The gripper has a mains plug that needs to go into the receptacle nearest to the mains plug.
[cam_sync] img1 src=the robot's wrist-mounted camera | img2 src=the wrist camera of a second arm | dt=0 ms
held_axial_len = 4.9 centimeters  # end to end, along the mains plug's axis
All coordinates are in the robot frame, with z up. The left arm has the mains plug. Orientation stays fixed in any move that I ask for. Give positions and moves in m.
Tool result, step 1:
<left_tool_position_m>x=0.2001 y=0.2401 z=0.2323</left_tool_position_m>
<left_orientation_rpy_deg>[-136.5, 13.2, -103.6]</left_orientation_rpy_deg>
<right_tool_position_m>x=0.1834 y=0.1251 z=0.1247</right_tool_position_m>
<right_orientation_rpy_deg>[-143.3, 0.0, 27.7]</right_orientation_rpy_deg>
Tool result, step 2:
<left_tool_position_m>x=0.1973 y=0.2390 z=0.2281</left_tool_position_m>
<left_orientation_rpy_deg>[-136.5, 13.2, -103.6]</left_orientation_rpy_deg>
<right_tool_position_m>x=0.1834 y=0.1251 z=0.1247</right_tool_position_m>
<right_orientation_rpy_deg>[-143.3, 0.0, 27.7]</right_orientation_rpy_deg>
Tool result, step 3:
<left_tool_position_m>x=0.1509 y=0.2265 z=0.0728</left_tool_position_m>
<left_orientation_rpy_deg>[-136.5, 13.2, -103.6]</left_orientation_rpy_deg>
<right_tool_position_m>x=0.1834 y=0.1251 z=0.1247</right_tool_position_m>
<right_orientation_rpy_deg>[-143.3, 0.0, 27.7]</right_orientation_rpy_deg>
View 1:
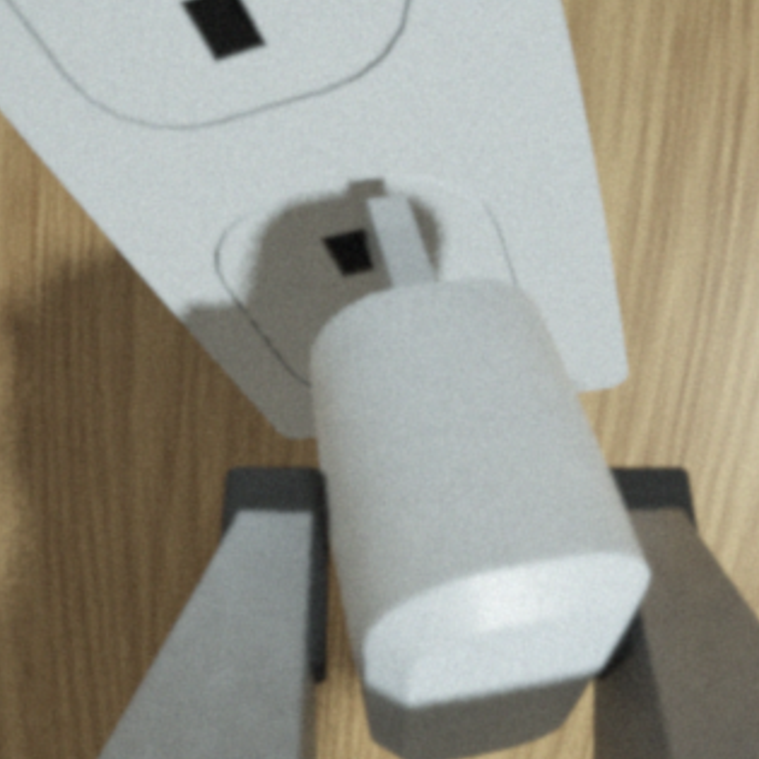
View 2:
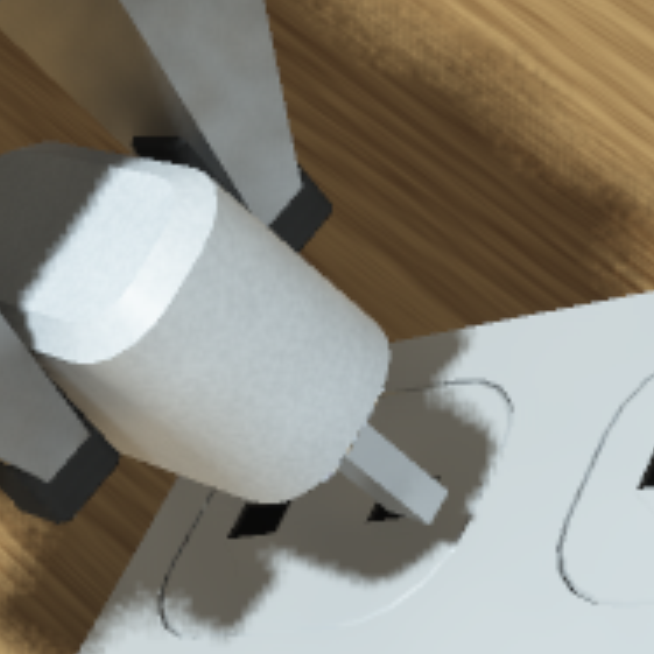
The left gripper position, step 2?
x=0.1973 y=0.2390 z=0.2281

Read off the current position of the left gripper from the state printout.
x=0.1509 y=0.2265 z=0.0728
